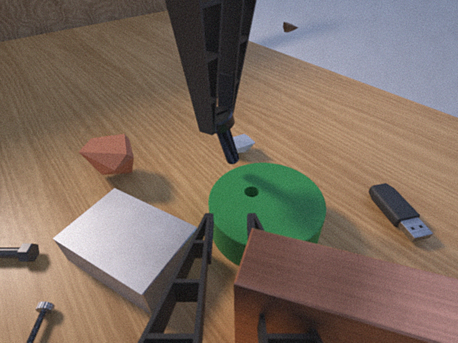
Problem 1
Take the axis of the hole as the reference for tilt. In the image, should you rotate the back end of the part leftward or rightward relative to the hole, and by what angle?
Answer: Rightward, 12°

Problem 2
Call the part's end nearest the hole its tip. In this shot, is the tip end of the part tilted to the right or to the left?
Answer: It's tilted to the right.

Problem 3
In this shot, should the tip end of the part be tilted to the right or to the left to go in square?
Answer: It should be tilted to the left.

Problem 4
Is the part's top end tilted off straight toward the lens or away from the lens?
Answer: Toward the lens, 9 degrees.

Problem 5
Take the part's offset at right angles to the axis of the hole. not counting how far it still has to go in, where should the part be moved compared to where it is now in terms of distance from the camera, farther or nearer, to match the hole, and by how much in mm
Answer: nearer, 18 mm

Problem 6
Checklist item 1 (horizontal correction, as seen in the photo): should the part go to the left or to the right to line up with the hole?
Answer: Right
